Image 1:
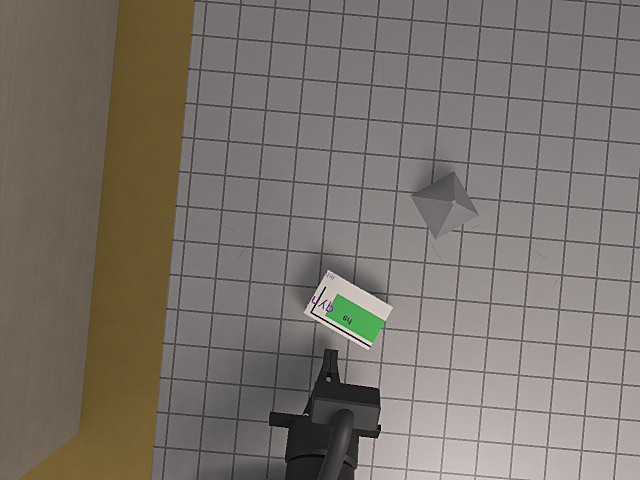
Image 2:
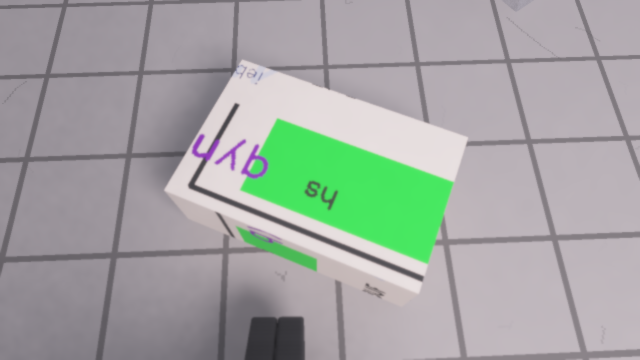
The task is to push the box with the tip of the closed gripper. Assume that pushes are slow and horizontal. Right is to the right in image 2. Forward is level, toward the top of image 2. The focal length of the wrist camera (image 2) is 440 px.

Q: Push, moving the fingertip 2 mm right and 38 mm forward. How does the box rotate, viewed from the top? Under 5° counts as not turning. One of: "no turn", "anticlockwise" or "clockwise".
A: clockwise

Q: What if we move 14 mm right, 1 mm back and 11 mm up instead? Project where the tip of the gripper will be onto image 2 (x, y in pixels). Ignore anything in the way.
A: [337, 337]

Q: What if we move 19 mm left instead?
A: [202, 334]
